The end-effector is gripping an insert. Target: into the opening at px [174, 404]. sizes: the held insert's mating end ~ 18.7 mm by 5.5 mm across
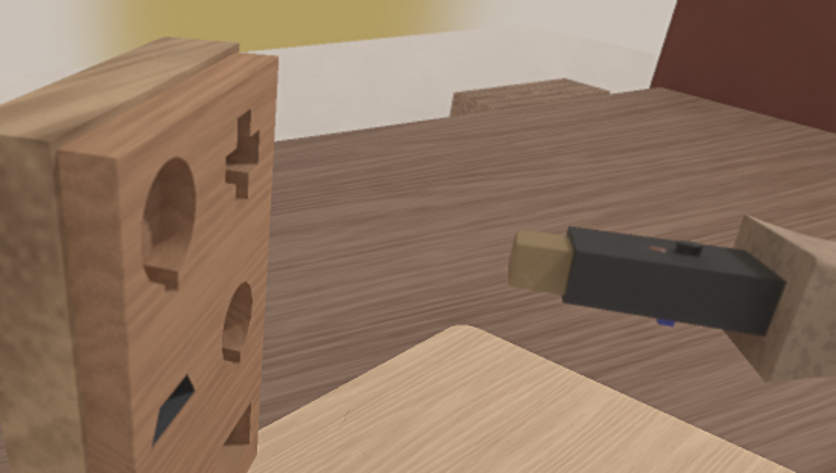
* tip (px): (512, 254)
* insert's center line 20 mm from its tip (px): (661, 276)
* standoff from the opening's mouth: 56.4 mm
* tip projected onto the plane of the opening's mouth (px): (174, 199)
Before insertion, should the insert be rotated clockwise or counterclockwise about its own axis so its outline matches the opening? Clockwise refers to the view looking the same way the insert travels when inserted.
counterclockwise
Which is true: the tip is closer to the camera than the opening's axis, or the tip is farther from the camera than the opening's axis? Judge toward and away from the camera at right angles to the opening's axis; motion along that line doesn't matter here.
closer
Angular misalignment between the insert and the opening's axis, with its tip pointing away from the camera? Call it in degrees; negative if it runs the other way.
-2
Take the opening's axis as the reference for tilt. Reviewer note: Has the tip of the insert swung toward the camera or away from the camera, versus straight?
The tip has swung 2° toward the camera.
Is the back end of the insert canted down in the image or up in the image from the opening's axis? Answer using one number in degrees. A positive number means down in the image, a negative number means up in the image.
-1
